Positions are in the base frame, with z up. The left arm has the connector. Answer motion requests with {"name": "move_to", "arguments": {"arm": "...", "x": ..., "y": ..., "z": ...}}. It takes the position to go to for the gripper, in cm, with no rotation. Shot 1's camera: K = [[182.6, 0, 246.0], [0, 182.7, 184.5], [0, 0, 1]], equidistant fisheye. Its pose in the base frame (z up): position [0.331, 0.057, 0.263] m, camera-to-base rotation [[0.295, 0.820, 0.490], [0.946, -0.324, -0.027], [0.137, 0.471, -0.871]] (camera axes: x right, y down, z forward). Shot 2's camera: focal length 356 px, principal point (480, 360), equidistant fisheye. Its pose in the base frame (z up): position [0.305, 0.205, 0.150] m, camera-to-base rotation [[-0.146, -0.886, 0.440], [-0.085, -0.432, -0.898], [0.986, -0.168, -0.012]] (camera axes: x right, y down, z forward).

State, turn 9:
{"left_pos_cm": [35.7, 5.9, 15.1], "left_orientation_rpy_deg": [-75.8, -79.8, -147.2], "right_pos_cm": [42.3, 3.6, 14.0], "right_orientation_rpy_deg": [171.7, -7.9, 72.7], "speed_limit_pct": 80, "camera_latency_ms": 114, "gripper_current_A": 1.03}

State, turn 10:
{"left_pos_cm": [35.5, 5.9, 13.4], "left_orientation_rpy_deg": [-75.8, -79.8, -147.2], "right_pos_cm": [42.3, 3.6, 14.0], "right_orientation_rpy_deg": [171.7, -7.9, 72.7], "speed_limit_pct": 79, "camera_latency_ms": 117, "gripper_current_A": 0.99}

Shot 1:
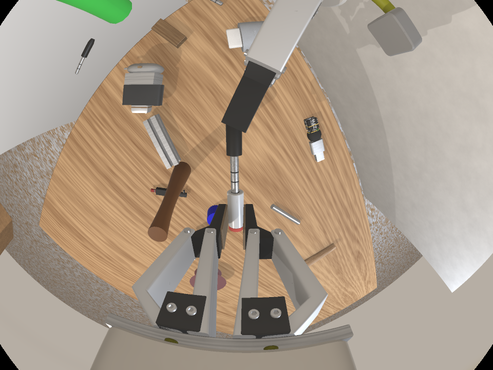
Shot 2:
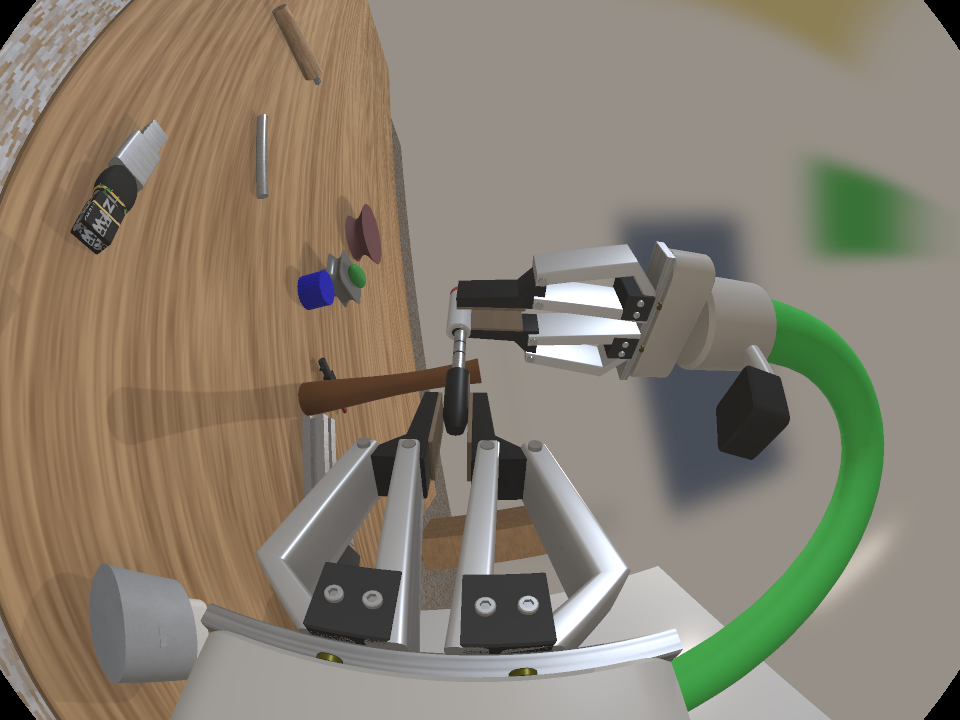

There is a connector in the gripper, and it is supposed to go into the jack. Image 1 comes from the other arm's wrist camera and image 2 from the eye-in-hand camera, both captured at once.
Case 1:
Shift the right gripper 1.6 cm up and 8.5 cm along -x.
{"name": "move_to", "arguments": {"arm": "right", "x": 33.8, "y": 3.6, "z": 15.6}}
